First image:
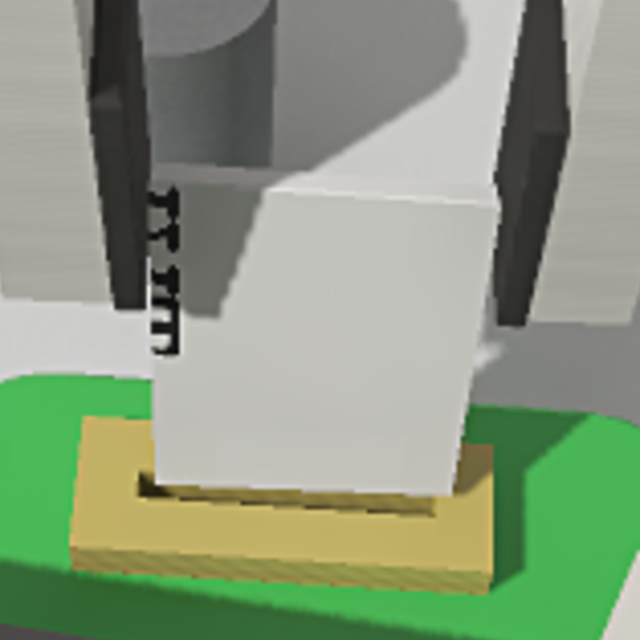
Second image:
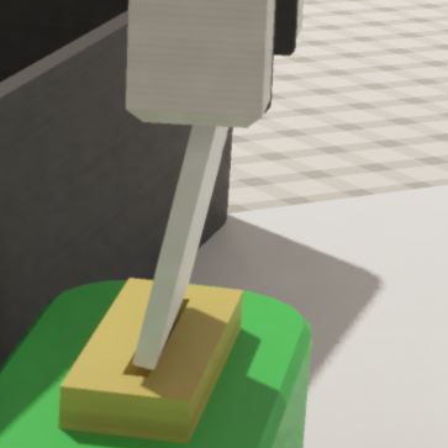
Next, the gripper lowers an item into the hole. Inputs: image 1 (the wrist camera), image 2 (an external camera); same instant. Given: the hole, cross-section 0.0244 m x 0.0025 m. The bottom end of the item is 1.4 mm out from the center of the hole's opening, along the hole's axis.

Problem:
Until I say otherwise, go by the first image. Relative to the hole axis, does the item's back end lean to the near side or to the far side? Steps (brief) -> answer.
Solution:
If it were straight, the item would be seen about 30° from end-on
It's seen about 40° from end-on
Its back end leans 40 - 30 = 10° to the far side, so its bottom points to the near side
Answer: Far side

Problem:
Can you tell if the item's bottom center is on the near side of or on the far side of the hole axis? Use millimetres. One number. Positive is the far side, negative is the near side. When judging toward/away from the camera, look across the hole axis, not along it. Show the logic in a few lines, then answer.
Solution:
The first image: bottom at [305, 481], hole at [288, 494]
The second image: bottom at [160, 326], hole at [157, 335]
Let g be the gap along the axis, d the offset away from the first image's camera, and s the offset to the right in the first image
s ≈ 1.3 mm
In the first image it looks 1.1 mm out along the axis: 0.49 g + 0.87 d - 0.01 s = 1.1
In the second image it looks 0.9 mm out along the axis: 0.94 g - 0.06 d - 0.32 s = 0.9
Solving: g = 1.4 mm, d = 0.5 mm
Answer: 0.5

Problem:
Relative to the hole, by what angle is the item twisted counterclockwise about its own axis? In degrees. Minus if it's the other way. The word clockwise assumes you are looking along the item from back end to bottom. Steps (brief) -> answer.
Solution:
Across its bottom, its midline runs from [155, 475] to [450, 487]
Matched to the hole, that would run from [155, 471] to [450, 492]
So it's rolled about 2° counterclockwise
Answer: 2

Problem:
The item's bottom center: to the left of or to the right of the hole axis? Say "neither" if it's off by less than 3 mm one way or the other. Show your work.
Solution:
Bottom at [305, 481], hole at [288, 494]
Gap along the axis ≈ 1.4 mm
Pushed straight in, it lands at [304, 490]
Its miss has a component of 15.8 px right
Scale that way ≈ 12.24 px/mm
Offset = 15.8 / 12.24 = 1.3 mm
Answer: neither

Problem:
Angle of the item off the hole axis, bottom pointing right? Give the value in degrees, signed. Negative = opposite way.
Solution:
0
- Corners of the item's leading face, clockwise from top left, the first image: [156, 466], [449, 478], [451, 497], [154, 485]
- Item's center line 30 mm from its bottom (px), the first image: [326, 204]
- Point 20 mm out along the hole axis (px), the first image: [296, 361]
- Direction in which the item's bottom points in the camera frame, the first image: [-0.16, 0.59, 0.79]
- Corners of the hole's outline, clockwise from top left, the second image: [166, 296], [190, 299], [147, 377], [121, 374]
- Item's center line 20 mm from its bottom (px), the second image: [209, 134]
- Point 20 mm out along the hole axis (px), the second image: [168, 138]
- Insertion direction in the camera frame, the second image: [-0.04, 0.95, 0.31]
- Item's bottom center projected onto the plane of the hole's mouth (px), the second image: [159, 339]

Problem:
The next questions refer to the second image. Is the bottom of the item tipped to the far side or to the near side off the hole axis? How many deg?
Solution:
Far side, 2°

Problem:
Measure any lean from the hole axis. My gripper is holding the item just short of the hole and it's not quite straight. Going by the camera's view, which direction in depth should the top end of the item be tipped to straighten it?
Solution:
Away from the camera

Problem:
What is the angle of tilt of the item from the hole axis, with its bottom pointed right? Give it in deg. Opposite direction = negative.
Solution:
-10

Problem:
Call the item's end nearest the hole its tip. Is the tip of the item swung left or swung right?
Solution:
It's swung left.
